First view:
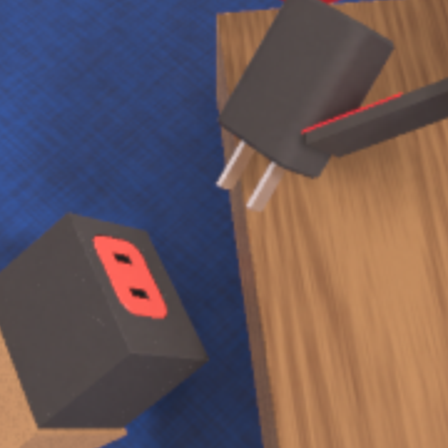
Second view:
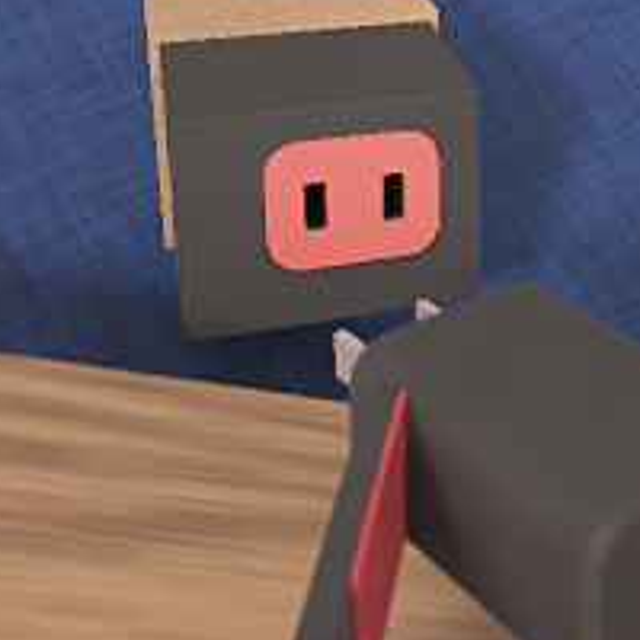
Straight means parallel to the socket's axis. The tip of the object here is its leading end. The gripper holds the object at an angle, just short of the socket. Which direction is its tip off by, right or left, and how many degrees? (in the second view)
Left, 21 degrees
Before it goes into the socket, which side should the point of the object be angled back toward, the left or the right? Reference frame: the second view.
It should be angled back toward the right.
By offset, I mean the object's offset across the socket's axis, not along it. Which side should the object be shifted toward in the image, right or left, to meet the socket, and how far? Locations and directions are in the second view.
Right, 3.4 mm
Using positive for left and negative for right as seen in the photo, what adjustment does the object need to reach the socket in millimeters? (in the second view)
-3.4 mm
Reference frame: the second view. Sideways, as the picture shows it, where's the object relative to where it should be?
Too far left
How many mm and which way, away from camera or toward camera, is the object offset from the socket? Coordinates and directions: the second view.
1.3 mm toward the camera.
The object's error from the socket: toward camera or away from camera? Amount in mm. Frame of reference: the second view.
Toward camera, 1.3 mm.
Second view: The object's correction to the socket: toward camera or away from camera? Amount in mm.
Away from camera, 1.3 mm.
